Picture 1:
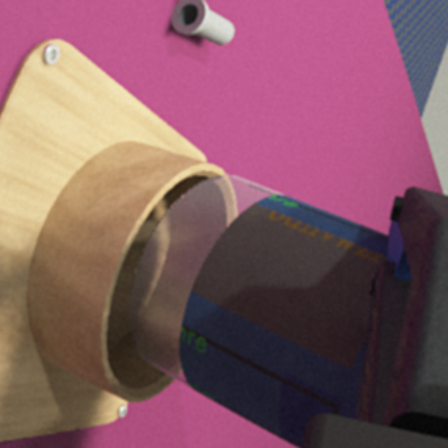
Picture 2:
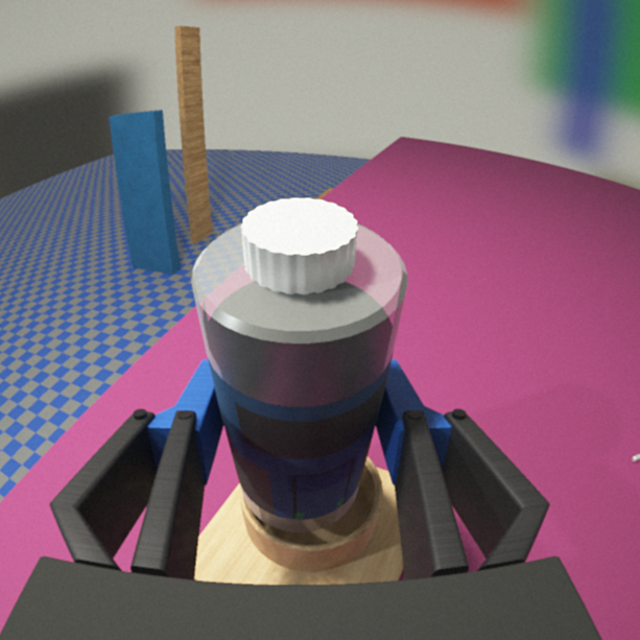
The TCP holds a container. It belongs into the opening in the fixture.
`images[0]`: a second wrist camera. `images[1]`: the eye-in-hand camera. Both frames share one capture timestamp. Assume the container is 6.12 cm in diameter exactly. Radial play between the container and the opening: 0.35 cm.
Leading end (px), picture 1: (196,271)
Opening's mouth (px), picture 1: (178,286)
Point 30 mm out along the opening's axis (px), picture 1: (266,320)
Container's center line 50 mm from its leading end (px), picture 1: (341,340)
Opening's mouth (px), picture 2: (311,486)
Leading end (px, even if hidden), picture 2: (299,478)
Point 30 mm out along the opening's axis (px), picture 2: (312,450)
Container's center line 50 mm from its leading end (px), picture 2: (299,426)
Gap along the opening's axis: 4.8 mm
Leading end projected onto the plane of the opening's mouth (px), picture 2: (299,483)
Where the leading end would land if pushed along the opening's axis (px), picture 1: (183,266)

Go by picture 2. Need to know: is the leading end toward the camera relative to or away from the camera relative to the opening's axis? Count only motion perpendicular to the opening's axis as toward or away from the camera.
Away

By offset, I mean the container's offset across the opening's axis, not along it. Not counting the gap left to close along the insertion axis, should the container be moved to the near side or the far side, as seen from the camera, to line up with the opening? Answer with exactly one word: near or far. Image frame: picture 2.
near

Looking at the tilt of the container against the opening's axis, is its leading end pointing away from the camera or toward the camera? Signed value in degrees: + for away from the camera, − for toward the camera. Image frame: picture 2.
9
